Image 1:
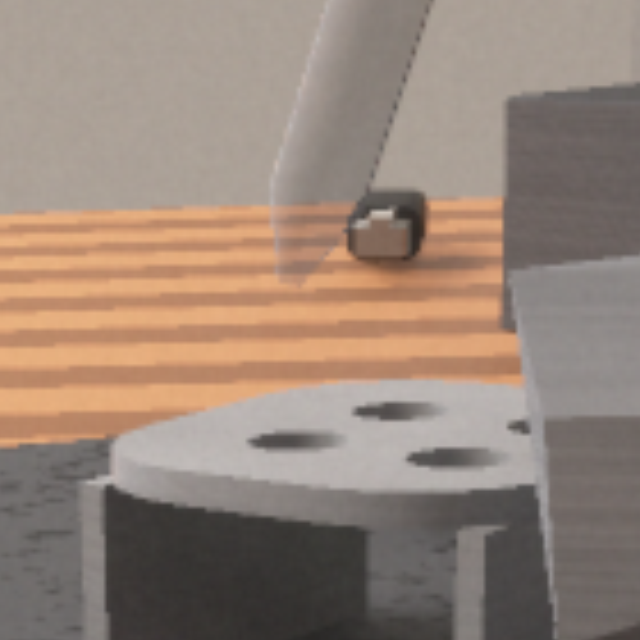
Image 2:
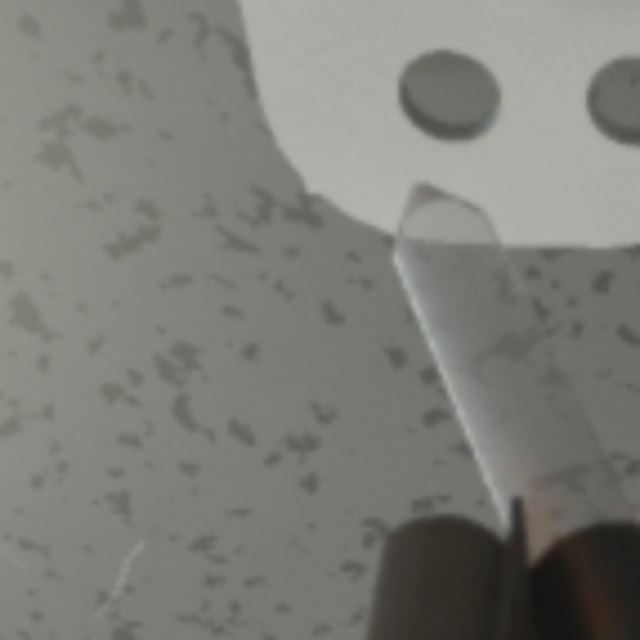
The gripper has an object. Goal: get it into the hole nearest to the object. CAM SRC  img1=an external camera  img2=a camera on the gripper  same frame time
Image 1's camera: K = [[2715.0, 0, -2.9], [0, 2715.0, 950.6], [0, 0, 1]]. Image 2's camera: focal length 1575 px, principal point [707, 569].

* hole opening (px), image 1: [299, 440]
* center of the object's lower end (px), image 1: [289, 281]
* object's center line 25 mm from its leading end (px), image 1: [368, 37]
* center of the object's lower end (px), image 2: [420, 192]
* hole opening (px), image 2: [450, 97]
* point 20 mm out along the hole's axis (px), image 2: [426, 216]
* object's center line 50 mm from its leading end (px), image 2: [588, 560]
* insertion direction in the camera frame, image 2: [0.00, -0.75, 0.66]
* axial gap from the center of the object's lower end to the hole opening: 16.0 mm
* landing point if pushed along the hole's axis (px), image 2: [439, 98]
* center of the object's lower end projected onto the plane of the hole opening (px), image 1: [289, 440]
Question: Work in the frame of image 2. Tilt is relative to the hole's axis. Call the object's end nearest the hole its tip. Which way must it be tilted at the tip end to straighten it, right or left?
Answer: right
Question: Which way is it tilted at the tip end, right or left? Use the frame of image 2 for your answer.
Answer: left
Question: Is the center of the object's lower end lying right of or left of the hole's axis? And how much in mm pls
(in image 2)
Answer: left, 1.0 mm
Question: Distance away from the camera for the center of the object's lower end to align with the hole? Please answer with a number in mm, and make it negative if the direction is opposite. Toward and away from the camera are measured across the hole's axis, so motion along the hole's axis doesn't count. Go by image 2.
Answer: -0.5
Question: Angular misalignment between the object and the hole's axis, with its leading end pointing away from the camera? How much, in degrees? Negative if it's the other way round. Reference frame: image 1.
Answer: 12.3
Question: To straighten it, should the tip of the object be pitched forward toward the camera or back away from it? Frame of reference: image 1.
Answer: The tip should be pitched forward toward the camera.
